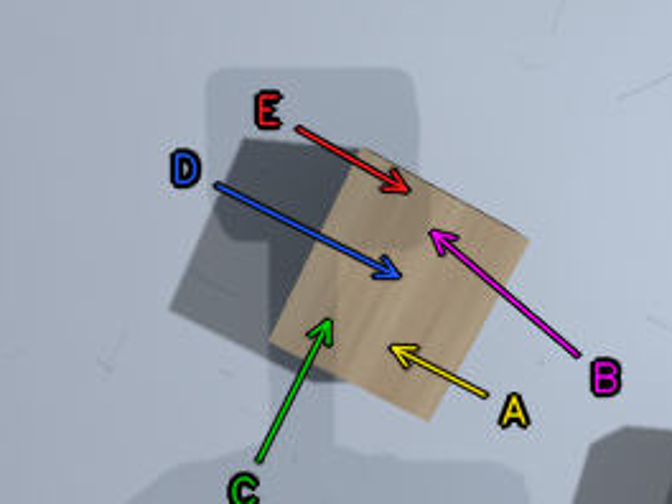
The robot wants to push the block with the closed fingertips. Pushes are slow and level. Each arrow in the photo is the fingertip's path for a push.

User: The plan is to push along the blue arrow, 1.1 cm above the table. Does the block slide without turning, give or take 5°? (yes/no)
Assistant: yes

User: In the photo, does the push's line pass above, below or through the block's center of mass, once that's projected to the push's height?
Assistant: Through it

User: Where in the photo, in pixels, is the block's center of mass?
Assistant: [398, 281]

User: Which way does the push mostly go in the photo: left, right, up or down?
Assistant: right
